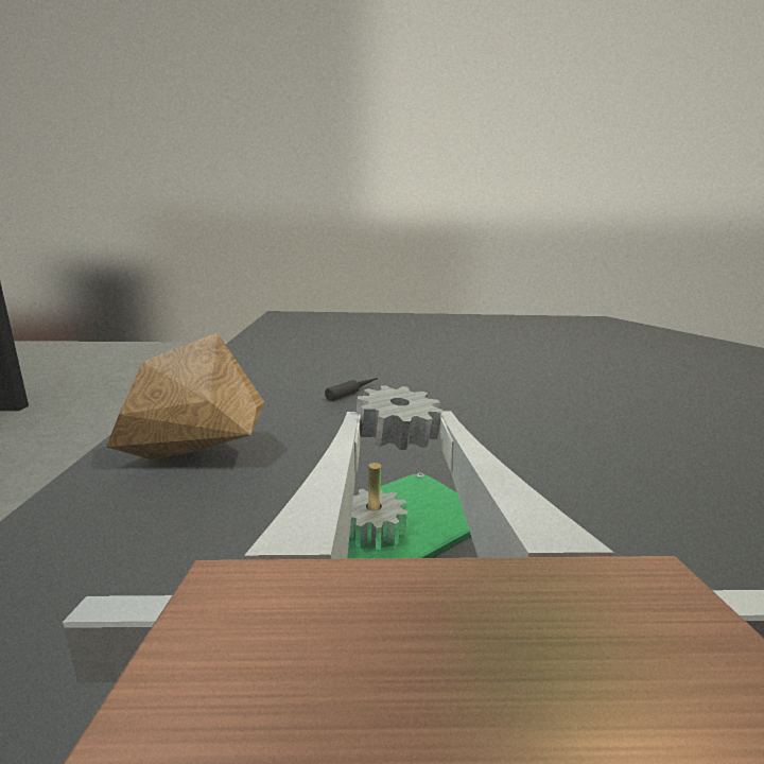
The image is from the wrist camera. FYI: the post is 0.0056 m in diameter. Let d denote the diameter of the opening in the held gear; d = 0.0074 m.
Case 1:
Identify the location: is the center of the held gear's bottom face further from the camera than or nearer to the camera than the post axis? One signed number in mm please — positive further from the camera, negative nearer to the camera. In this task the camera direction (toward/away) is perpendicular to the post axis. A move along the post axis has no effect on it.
-19.4
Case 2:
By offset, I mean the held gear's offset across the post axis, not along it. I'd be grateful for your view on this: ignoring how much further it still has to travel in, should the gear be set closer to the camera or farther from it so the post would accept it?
farther
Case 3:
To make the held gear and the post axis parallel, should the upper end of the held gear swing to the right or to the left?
Left
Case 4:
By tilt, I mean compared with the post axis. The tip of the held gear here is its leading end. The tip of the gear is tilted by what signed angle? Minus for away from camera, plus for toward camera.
-5°
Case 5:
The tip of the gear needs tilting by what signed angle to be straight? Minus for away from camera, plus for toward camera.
+5°
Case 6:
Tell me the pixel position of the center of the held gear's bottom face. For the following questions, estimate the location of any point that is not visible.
(396, 428)
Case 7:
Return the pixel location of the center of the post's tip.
(375, 465)
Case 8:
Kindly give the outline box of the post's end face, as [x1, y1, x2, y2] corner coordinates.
[368, 462, 381, 468]
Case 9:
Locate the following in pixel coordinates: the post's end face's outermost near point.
(374, 468)
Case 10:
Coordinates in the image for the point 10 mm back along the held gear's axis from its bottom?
(399, 404)
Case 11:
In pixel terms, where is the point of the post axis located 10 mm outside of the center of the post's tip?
(375, 445)
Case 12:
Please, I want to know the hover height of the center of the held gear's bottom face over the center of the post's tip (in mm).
26.7 mm
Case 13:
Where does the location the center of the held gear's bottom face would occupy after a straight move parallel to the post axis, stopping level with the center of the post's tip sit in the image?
(393, 489)
